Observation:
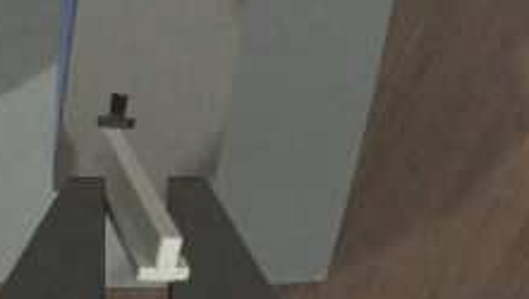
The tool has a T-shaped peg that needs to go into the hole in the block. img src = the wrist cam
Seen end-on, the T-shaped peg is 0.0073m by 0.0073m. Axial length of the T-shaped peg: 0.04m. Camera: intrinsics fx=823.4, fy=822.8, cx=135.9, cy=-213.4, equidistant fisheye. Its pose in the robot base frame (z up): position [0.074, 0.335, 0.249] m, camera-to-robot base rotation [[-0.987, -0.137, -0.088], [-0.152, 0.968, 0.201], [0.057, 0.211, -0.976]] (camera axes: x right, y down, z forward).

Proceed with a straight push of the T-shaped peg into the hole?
No. Tilt the T-shaped peg's rear end 8° to the left and 3° nearer to the camera, pivoting on its tip. Shift the T-shaped peg 3.0 mm to the right and 1.2 mm further from the camera. Then push it straight in.
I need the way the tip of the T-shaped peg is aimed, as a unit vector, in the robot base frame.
[0.15, 0.23, -0.96]
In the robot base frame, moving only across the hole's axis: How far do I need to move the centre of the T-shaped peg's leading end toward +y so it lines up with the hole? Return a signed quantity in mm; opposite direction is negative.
0.3
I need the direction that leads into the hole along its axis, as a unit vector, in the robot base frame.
[0.00, 0.23, -0.97]
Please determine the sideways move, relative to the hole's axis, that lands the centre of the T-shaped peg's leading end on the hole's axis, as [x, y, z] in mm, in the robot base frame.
[-3.2, 0.3, 0.1]
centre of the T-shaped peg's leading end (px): [107, 146]
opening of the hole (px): [117, 111]
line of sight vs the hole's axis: 22°
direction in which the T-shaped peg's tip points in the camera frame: [-0.23, 0.00, 0.97]
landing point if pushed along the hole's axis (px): [102, 108]
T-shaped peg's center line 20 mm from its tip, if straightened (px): [115, 195]
